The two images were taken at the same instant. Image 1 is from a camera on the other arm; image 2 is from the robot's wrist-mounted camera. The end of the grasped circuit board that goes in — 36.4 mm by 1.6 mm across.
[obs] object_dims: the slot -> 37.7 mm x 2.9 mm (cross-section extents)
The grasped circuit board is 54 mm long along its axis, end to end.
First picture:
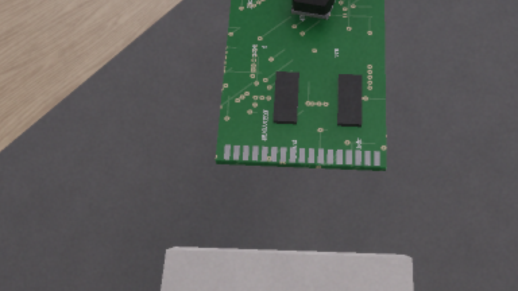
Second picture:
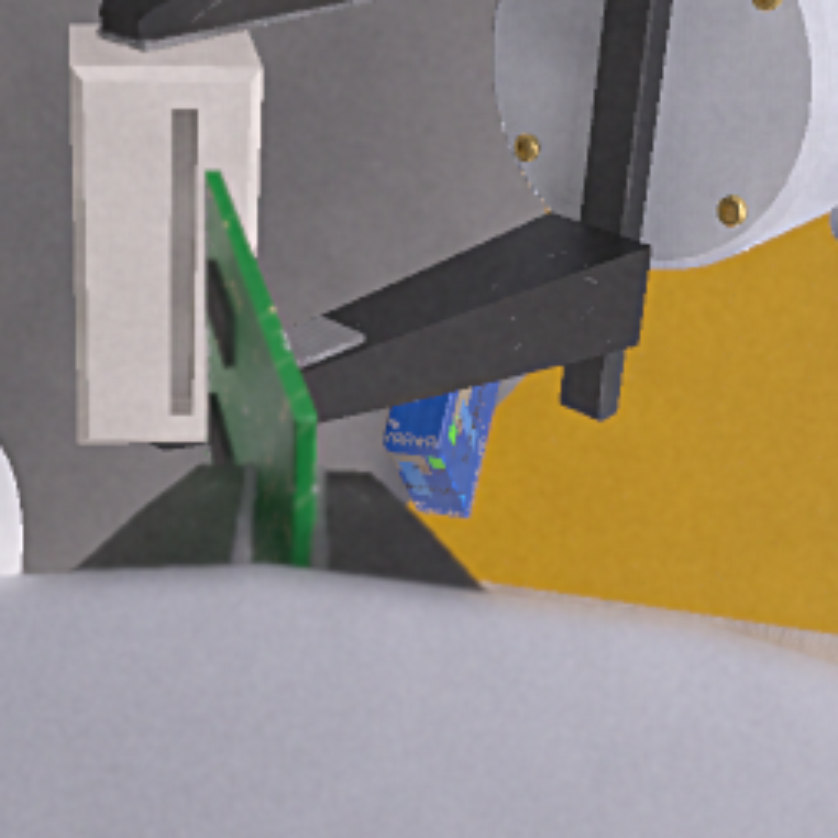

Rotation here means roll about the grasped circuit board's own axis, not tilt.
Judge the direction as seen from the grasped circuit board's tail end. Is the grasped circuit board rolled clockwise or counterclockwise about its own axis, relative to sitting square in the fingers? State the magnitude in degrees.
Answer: Counterclockwise, 1.4 degrees

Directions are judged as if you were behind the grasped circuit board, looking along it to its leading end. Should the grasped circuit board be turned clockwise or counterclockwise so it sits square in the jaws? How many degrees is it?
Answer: Clockwise, 1.4 degrees

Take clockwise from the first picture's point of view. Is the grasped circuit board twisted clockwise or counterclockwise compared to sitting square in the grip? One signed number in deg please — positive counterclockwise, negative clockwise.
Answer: -1.4
